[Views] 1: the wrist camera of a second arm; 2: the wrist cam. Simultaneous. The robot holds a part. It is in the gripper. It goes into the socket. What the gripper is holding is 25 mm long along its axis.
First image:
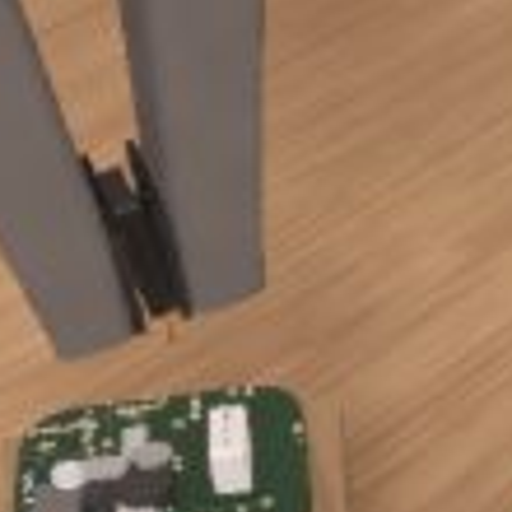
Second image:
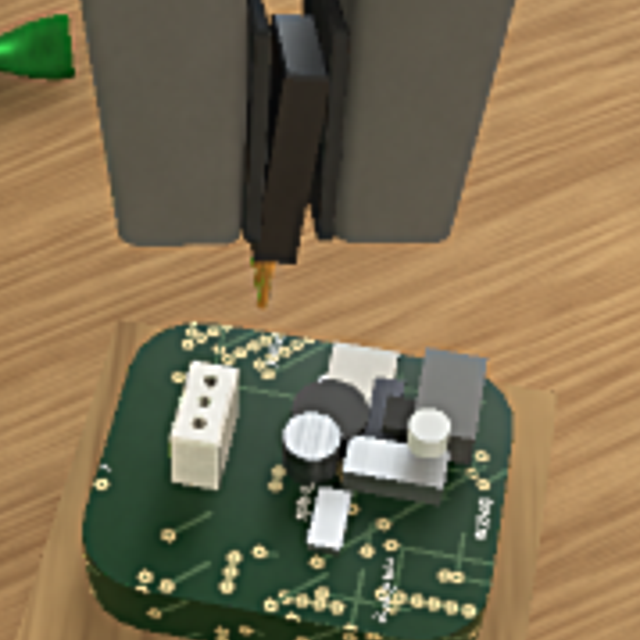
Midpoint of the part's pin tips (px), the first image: [167, 328]
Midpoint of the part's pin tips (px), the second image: [258, 284]
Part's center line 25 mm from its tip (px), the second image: [300, 46]
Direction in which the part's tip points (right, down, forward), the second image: [-0.04, 0.62, 0.78]
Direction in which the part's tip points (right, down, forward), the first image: [0.12, 0.73, 0.67]
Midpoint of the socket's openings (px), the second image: [204, 401]
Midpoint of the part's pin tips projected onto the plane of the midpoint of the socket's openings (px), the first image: [188, 433]
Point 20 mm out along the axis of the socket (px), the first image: [204, 312]
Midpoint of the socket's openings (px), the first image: [226, 428]
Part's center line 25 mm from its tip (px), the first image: [115, 190]

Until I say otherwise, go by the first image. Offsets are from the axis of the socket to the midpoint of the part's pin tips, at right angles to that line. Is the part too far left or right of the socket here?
left

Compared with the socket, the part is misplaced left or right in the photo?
Left

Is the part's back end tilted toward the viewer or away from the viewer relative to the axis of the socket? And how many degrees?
Toward, 7.0°

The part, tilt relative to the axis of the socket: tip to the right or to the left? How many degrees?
Right, 6.6°
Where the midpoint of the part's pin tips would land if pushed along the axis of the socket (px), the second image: [256, 410]

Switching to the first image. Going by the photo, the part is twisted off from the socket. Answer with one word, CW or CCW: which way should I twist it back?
CW
